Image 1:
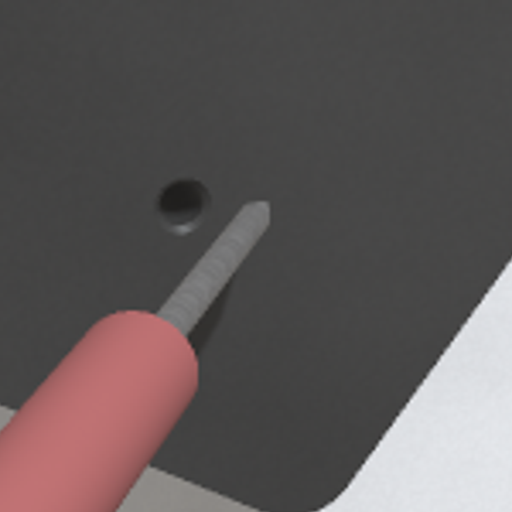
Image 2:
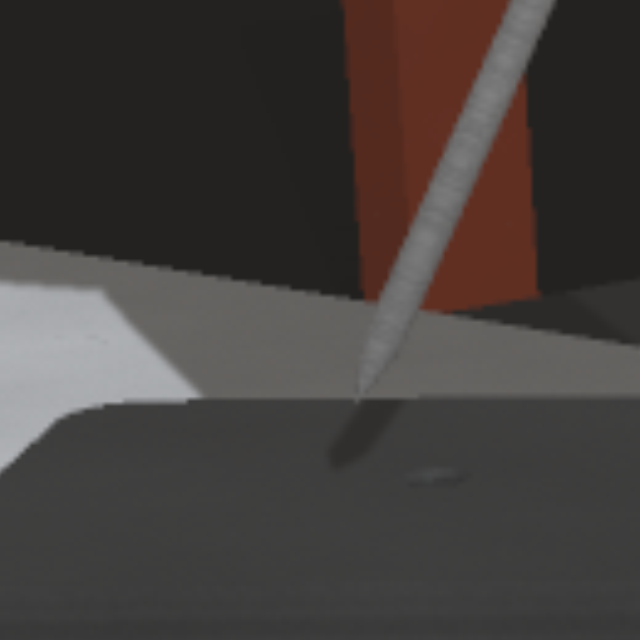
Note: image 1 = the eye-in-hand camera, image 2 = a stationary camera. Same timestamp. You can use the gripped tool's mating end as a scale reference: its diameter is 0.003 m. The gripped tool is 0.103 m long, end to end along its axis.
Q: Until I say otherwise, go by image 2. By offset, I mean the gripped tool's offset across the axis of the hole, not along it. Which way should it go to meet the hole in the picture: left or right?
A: Right
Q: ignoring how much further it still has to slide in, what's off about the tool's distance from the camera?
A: it's too close
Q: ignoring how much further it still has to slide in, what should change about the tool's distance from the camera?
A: make it farther
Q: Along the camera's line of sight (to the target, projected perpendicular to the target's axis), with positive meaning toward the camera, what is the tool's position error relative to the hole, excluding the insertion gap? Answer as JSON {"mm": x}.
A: {"mm": 4}
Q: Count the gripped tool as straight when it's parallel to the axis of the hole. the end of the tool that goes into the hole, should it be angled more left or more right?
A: right
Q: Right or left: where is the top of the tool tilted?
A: right
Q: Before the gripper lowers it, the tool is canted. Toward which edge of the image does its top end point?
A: Right
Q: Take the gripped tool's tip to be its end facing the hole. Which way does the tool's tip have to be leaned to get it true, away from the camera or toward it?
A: Away
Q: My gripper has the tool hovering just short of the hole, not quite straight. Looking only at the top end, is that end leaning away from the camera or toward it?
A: Away from the camera.
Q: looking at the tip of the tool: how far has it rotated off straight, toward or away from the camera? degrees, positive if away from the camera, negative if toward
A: -7°
